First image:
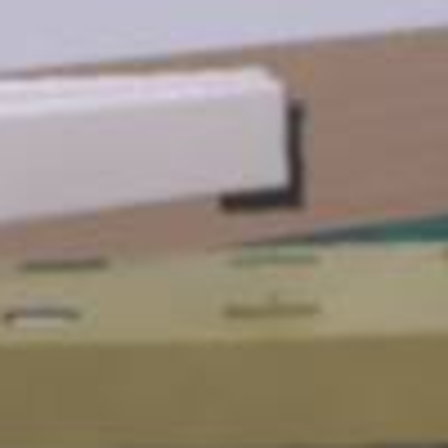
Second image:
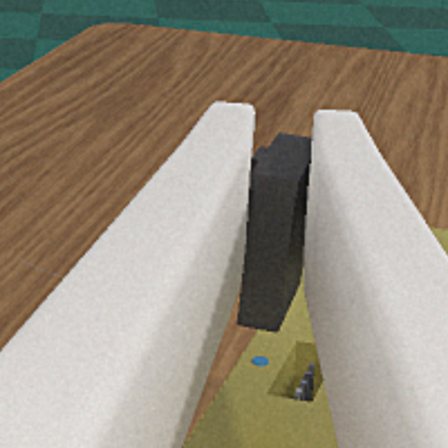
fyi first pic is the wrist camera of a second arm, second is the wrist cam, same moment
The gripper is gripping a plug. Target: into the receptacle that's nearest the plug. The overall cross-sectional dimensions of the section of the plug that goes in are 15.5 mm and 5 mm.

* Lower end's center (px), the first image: (262, 207)
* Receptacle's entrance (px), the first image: (274, 260)
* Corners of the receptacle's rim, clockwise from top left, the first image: (230, 257), (318, 254), (318, 263), (229, 266)
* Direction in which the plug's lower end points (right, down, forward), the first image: [0.10, 0.96, 0.25]
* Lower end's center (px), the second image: (269, 304)
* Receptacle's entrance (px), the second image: (304, 370)
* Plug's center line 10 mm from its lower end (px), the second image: (279, 227)
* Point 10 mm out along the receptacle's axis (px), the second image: (309, 294)
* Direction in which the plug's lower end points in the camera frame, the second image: [-0.11, 0.97, 0.23]
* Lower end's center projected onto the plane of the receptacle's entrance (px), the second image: (265, 370)
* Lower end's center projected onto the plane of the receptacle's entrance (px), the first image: (264, 253)

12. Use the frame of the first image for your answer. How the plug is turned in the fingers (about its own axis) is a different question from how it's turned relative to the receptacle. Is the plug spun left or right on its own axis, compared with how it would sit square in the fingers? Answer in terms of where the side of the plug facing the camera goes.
Left

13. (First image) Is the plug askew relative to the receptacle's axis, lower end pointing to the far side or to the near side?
Far side

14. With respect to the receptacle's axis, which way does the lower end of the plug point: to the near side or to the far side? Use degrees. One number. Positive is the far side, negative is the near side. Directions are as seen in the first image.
3

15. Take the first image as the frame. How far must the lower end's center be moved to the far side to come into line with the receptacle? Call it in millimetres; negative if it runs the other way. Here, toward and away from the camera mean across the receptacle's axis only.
-4.5

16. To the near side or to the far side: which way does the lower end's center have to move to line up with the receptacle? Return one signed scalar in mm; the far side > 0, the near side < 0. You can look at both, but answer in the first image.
-4.5

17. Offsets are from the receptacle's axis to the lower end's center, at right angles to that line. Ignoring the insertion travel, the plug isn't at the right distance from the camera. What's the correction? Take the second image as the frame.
Move it farther from the camera.

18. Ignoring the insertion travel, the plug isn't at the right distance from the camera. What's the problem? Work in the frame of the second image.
It's too close to the camera.
